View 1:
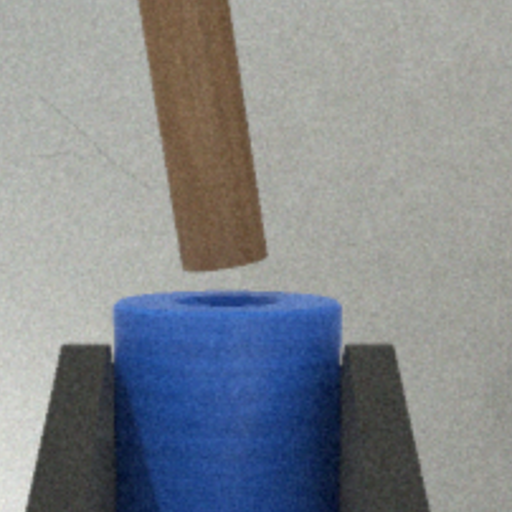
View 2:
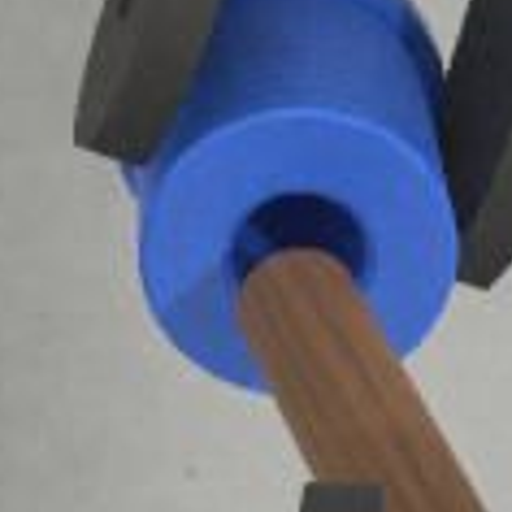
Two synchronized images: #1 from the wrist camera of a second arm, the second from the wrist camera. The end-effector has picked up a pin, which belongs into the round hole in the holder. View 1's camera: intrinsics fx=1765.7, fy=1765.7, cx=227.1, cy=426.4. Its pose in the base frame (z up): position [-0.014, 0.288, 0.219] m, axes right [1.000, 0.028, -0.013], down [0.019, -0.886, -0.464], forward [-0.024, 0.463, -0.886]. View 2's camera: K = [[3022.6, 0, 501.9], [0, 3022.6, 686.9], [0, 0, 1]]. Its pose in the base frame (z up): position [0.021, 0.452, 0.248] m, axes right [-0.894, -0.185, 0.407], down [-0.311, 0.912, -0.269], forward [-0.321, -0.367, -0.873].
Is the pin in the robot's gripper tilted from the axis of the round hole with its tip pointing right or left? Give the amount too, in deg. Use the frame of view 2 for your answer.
Left, 10 degrees

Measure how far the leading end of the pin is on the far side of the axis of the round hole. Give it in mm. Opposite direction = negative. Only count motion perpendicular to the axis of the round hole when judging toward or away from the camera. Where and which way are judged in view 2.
1.4

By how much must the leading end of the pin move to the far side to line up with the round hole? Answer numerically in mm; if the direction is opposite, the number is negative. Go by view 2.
-1.4
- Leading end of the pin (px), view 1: x=225, y=262
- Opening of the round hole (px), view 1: x=227, y=300
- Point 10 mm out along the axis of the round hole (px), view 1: x=227, y=179
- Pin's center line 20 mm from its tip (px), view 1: x=186, y=20
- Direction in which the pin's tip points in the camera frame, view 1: [0.16, 0.96, 0.25]
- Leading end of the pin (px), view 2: x=296, y=305
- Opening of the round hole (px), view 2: x=299, y=259
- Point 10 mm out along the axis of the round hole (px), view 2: x=309, y=339
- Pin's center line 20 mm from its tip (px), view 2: x=383, y=467
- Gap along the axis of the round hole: 3.1 mm
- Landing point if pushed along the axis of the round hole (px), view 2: x=293, y=281
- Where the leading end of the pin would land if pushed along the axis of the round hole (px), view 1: x=225, y=299

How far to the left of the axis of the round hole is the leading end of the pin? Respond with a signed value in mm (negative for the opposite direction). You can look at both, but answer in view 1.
0.2

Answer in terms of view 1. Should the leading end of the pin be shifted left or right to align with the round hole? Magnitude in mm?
Right, 0.2 mm
